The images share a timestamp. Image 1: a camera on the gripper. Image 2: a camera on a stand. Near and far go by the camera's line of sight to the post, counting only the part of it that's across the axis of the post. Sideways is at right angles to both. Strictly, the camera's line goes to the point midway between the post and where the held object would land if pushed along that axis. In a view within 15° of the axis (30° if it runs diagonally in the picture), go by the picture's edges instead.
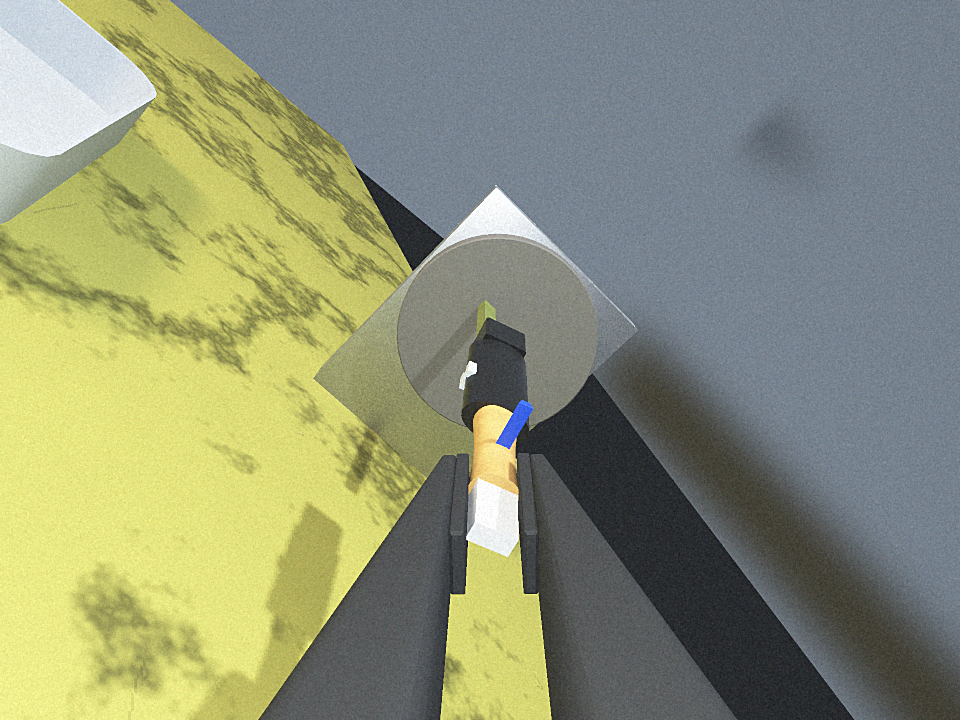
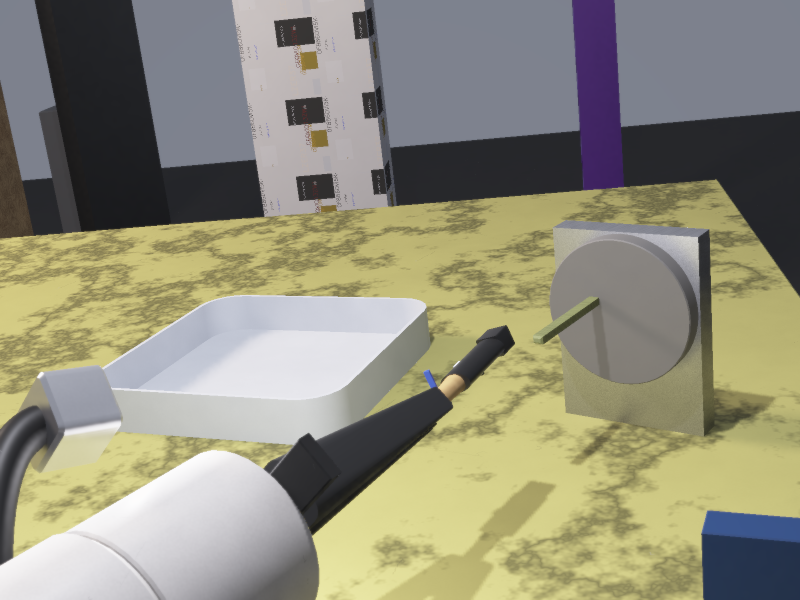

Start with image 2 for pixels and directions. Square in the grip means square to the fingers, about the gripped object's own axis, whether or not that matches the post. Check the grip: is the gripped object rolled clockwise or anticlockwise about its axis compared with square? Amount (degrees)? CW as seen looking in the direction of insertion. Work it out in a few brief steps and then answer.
Across its leading end, its midline runs from (496, 327) to (505, 346)
Square in the fingers, that would run from (493, 329) to (509, 344)
So it's rolled about 27° clockwise
Answer: Clockwise, 27°

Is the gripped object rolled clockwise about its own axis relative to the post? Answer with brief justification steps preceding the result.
Across its leading end, its midline runs from (496, 327) to (505, 346)
Matched to the post, that would run from (499, 326) to (502, 346)
So it's rolled about 18° anticlockwise
Answer: No

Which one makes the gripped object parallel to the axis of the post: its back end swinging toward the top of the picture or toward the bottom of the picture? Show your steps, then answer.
Leading end at (501, 336)
50 mm back along its center line: (450, 388)
If it were straight, that would be at (442, 375)
The difference has a component of 15.1 px toward the bottom of the picture
At about 2.32 px/mm, that's 15.1 / 2.32 = 6.5 mm
Its back end leans asin(6.5 / 50) = 7° that way, so its leading end points toward the top of the picture
Answer: Up

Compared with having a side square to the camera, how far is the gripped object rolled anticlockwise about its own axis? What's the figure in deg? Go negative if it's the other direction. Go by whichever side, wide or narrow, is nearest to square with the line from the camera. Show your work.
Across its leading end, its midline runs from (496, 327) to (505, 346)
Square to the camera, that would run from (493, 328) to (509, 344)
So it's rolled about 26° clockwise
Answer: -26

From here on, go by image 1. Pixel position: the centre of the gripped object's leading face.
(498, 340)

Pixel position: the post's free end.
(486, 353)

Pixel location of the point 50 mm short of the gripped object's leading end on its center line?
(495, 433)

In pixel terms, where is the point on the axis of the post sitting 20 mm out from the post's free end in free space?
(485, 373)

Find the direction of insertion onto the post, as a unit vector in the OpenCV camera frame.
[0.00, -0.29, 0.96]

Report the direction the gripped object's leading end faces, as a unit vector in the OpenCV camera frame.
[0.03, -0.41, 0.91]

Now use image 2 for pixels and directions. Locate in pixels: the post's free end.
(537, 340)

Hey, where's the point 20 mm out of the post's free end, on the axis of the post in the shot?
(516, 355)

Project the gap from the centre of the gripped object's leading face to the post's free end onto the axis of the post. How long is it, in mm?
23.8 mm

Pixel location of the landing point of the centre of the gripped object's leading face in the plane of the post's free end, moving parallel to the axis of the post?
(526, 320)

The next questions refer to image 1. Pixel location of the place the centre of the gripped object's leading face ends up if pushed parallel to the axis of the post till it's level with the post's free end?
(497, 319)
